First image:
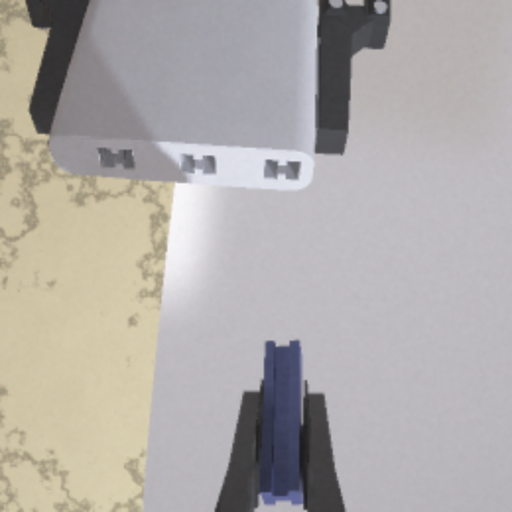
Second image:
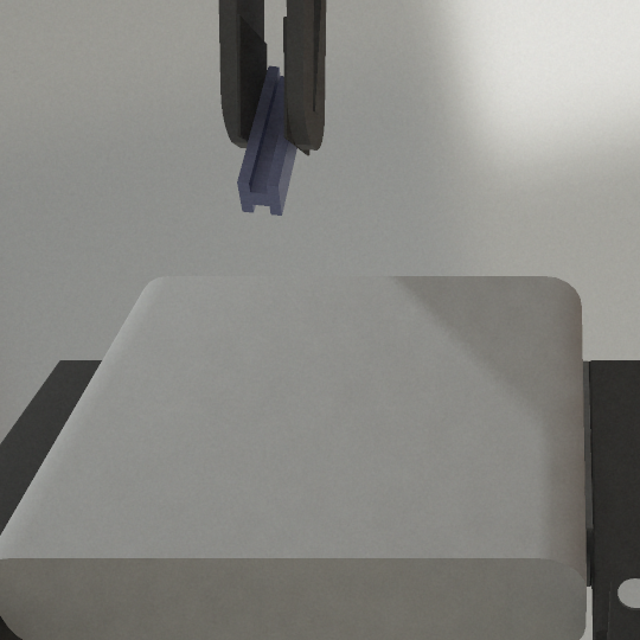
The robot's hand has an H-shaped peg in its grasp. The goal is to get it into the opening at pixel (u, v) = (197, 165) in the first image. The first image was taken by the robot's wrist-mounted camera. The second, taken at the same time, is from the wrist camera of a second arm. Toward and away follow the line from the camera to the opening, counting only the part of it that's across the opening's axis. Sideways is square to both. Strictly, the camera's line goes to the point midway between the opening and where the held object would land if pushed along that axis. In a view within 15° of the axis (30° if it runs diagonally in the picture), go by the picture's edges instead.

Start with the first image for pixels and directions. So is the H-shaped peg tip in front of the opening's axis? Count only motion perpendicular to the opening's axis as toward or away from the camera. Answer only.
no

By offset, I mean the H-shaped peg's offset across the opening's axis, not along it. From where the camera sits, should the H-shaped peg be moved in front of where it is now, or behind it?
in front

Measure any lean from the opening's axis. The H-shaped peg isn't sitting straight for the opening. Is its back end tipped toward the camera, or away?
Toward

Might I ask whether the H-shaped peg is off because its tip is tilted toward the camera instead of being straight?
No

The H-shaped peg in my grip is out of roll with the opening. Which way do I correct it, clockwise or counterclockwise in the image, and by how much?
Clockwise, by 9°.

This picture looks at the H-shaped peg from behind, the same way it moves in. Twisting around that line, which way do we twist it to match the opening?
Clockwise.

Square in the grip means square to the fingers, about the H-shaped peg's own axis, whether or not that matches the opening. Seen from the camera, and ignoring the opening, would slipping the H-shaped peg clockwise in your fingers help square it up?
Yes
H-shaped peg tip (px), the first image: (284, 349)
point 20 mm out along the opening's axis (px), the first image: (190, 227)
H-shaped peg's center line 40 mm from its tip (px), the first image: (281, 495)
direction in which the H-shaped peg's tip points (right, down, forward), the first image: [-0.01, -0.61, 0.79]
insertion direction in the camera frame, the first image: [0.02, -0.78, 0.62]
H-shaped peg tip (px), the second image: (260, 199)
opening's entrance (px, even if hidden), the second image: (334, 320)
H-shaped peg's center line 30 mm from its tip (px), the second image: (281, 111)
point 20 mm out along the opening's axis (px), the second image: (353, 259)
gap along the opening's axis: 51.3 mm
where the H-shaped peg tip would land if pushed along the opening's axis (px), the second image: (191, 341)
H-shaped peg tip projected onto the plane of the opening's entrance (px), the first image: (290, 180)

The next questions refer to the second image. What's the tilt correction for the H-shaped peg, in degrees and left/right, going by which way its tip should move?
7° left
